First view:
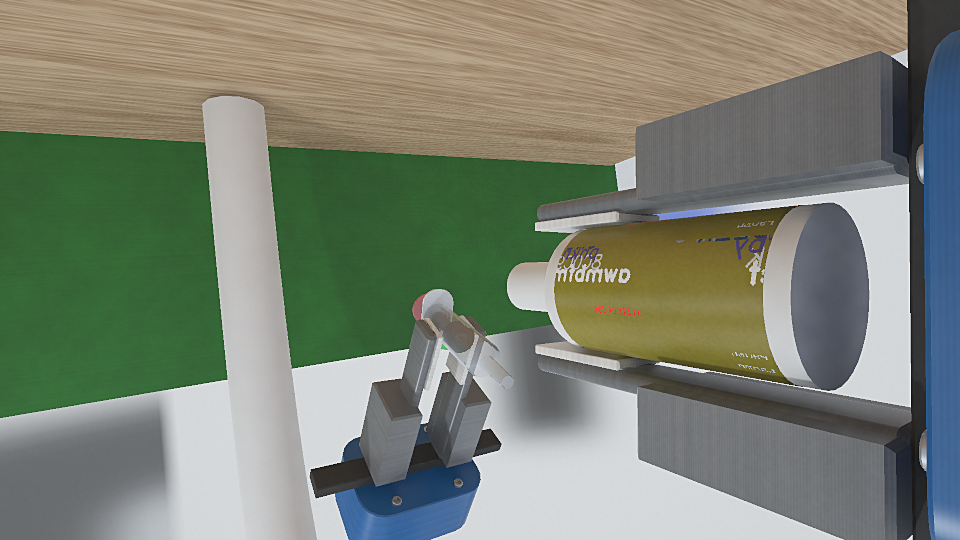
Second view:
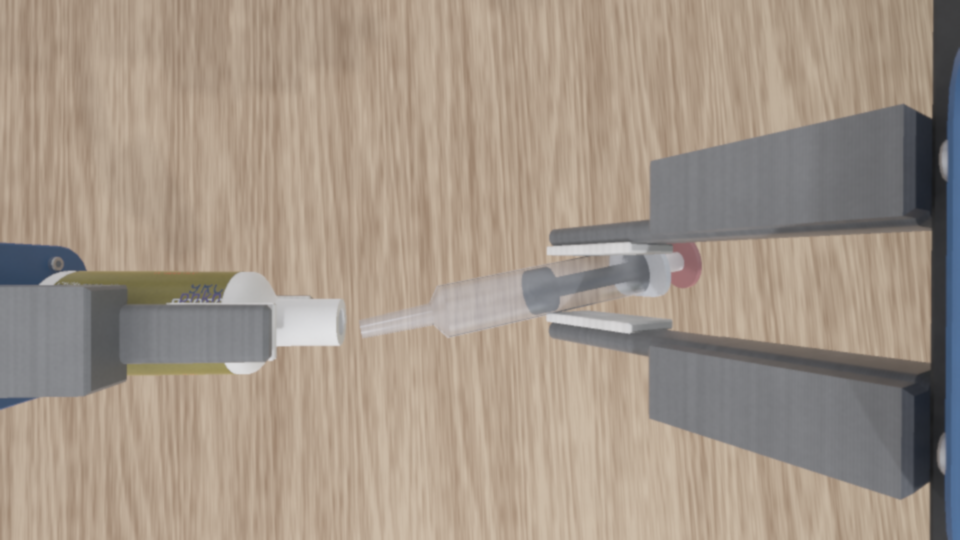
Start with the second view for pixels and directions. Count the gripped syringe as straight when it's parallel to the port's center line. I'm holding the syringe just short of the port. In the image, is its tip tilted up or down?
Down
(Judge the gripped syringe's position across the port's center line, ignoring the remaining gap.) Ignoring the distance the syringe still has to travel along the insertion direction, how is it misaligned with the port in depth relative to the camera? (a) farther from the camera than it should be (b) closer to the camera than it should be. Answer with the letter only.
b
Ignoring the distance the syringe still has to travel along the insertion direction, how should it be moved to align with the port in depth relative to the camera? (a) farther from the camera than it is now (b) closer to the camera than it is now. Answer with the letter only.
a
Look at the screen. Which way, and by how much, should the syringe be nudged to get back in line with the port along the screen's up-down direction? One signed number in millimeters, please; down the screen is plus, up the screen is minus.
-2.1 mm
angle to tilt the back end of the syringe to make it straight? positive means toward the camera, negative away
+10°
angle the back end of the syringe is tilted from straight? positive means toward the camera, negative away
-10°
